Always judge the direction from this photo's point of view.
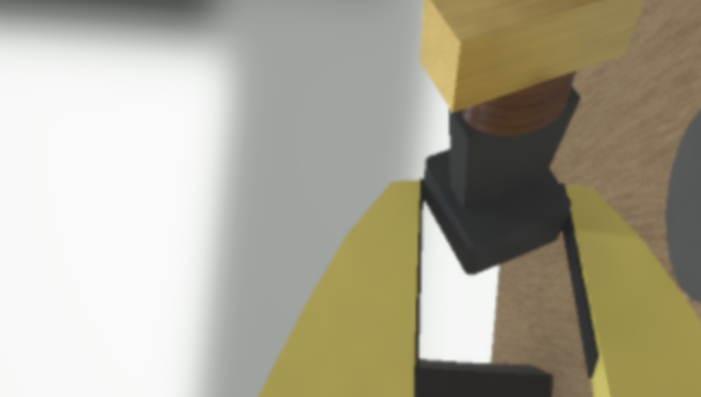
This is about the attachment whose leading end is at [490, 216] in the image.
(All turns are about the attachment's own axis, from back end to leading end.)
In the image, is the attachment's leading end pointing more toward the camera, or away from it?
away
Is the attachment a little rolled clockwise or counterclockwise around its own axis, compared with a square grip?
counterclockwise
